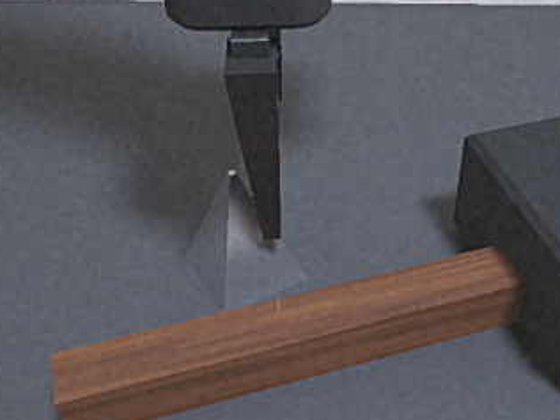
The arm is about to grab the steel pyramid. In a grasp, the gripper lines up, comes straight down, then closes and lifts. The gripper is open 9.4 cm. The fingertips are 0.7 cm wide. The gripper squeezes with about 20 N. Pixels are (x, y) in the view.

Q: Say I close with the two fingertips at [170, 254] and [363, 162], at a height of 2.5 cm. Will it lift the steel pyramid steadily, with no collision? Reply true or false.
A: true
